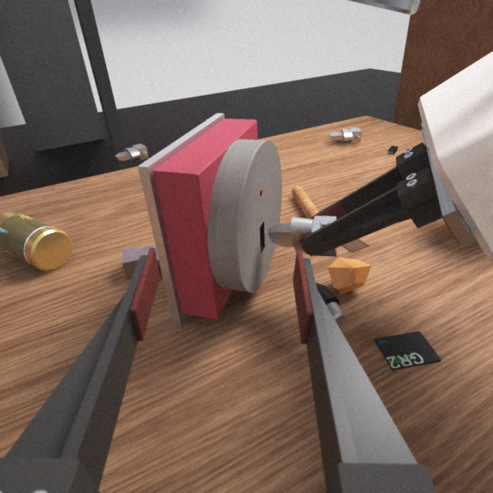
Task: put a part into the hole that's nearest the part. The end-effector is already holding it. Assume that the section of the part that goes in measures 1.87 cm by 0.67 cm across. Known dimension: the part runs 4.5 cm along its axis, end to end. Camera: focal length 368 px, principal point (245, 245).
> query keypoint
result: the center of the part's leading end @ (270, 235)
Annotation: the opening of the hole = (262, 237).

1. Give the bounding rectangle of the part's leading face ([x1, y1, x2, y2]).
[267, 227, 272, 242]

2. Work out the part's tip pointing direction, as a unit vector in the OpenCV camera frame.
[-0.94, -0.03, 0.35]

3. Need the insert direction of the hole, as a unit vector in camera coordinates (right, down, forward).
[-0.95, -0.13, 0.30]

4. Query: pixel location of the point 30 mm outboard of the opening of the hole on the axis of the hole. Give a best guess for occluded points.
(304, 243)

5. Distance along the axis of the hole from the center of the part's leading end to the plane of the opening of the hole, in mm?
6 mm

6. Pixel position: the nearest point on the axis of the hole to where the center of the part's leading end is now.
(270, 238)

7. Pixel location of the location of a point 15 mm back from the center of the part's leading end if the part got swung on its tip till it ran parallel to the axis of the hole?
(291, 237)

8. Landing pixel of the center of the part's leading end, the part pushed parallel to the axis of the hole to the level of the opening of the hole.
(262, 234)

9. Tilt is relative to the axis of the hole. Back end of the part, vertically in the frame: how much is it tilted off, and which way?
5.7°, up

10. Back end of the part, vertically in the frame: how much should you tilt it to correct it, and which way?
5.7°, down

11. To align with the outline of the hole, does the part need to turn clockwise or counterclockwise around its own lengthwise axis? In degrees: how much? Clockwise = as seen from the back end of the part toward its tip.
25.4° clockwise

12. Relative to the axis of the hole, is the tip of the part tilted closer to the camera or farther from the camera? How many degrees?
2.8° farther

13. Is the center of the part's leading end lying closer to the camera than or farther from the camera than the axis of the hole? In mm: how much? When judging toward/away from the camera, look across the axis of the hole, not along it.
Unclear from this view: probably between 8 mm closer and 4 mm farther. A closer look or another angle would help.

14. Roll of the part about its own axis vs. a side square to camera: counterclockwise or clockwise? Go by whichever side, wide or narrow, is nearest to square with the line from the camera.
Clockwise

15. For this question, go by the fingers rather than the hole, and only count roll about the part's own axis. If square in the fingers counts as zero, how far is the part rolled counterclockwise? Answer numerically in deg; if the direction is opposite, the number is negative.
25.4
